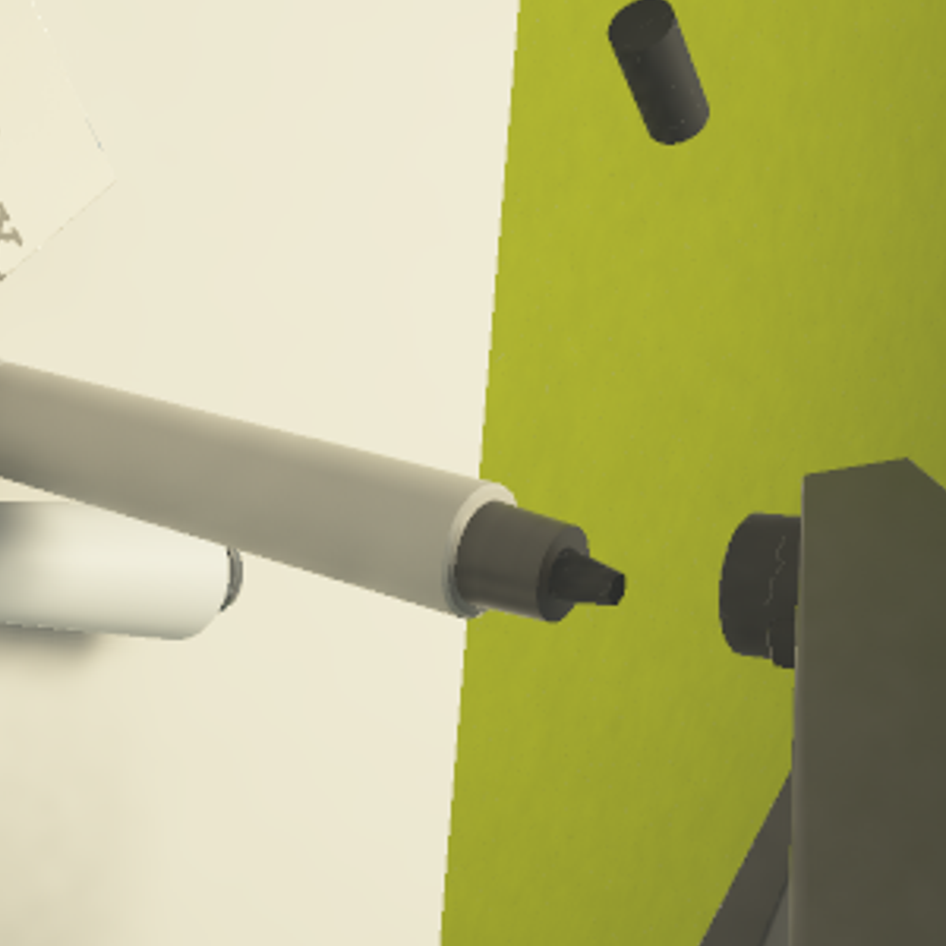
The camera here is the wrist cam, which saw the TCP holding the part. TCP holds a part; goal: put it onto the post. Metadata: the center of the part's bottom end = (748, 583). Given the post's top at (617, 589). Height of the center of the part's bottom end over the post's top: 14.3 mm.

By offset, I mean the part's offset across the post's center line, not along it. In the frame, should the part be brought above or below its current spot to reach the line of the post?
Below
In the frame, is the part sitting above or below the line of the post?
Above
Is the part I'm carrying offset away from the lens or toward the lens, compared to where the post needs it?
It's offset away from the lens.
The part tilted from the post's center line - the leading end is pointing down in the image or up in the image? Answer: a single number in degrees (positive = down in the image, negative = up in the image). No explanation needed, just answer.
7.4
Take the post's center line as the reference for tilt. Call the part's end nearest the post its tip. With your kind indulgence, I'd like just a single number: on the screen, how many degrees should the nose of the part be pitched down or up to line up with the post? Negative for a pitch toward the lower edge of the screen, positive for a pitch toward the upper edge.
+7.4°
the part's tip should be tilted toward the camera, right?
yes
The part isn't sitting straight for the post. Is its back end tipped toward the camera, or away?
Toward
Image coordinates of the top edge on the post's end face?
(622, 572)
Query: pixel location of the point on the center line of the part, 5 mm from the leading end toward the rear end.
(786, 588)
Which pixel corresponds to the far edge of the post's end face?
(624, 591)
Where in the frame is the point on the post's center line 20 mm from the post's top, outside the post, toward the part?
(765, 630)
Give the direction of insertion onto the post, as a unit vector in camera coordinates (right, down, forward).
[-0.85, -0.25, 0.47]
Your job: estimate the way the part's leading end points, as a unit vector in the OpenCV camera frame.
[-0.85, -0.12, 0.51]
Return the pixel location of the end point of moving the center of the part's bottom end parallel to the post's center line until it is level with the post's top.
(645, 556)
